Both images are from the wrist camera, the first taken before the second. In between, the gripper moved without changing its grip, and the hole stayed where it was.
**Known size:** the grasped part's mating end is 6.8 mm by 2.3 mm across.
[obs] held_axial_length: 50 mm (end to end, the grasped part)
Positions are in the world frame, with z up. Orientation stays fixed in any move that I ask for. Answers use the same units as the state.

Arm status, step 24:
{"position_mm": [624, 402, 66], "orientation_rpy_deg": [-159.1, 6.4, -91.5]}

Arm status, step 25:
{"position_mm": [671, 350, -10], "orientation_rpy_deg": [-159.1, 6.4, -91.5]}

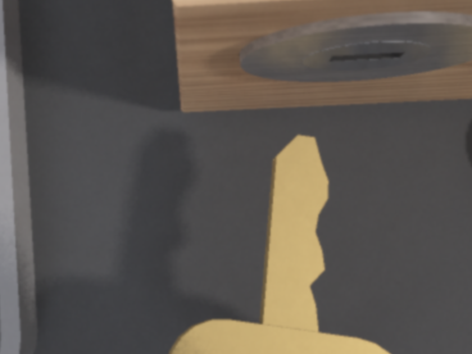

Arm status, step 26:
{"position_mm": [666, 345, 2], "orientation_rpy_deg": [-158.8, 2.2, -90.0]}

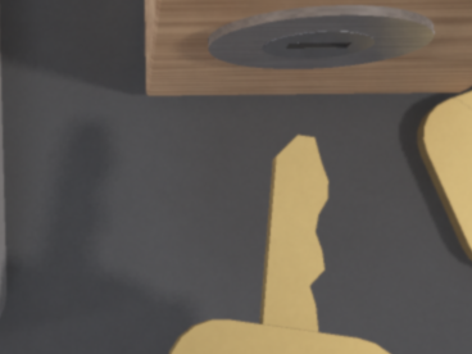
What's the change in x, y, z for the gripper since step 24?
[42, -57, -64]
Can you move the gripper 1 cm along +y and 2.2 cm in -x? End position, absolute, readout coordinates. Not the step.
[644, 355, 2]
